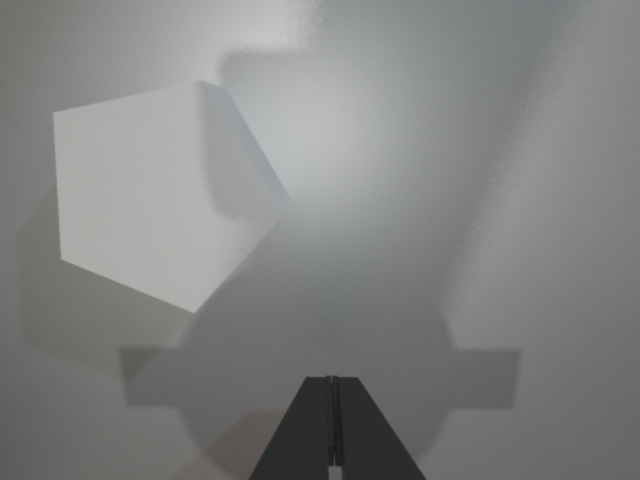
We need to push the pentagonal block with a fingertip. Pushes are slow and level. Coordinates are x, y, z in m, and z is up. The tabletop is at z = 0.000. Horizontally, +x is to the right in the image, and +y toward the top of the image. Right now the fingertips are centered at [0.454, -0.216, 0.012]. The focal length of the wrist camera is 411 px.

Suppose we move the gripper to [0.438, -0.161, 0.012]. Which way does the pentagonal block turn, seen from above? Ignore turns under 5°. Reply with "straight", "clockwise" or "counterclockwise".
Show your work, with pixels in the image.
The push goes from [331, 384] to [261, 168].
In the image, it goes mostly up.
The center of mass is at [176, 193]. Projected to the push's height, it's at [172, 195].
The push's line passes right of the center of mass.
Pushing up, right of the center of mass, turns it counterclockwise.
Answer: counterclockwise

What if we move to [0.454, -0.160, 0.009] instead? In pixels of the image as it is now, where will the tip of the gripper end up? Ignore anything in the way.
[333, 158]

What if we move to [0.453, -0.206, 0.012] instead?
[327, 351]
